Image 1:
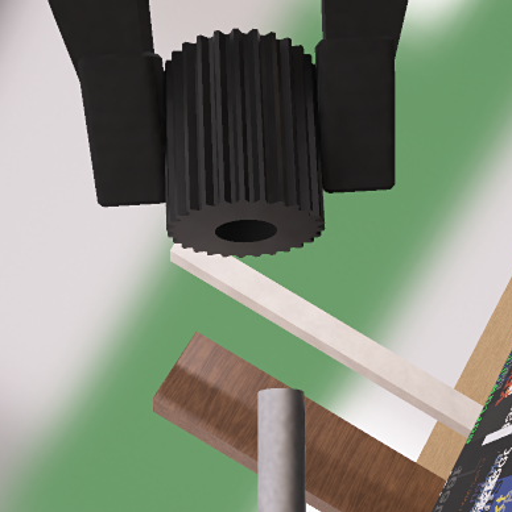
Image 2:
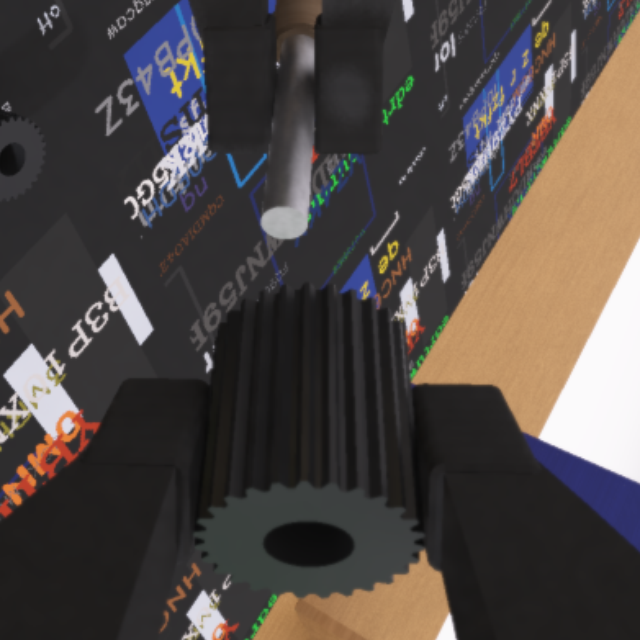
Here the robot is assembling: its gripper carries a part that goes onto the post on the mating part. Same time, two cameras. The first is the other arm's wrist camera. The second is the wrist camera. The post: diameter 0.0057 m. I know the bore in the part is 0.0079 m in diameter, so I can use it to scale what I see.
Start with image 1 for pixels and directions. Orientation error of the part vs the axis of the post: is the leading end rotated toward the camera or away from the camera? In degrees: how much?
Away, 3°
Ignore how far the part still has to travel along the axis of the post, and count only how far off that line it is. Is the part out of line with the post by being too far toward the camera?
Yes
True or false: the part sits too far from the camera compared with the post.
False
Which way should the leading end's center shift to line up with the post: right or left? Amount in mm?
Right, 4 mm
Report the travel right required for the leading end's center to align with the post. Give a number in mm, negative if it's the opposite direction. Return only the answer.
4
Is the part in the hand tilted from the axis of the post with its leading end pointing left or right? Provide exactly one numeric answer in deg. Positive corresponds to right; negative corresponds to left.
2
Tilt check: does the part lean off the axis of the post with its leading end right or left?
Right
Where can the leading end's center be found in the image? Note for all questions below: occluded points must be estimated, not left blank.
(246, 231)
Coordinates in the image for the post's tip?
(281, 392)
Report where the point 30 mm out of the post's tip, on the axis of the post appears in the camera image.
(279, 169)
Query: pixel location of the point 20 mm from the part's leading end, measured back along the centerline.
(240, 85)
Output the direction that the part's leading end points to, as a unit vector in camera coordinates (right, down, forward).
[0.04, 0.98, -0.17]
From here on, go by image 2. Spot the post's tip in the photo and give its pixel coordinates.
(284, 223)
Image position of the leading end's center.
(310, 348)
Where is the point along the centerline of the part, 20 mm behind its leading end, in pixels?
(308, 530)
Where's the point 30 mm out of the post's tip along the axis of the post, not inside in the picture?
(264, 446)
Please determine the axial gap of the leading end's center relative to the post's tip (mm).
20 mm
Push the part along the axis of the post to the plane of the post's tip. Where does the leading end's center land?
(318, 208)
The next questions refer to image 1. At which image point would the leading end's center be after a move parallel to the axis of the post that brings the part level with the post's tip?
(245, 388)
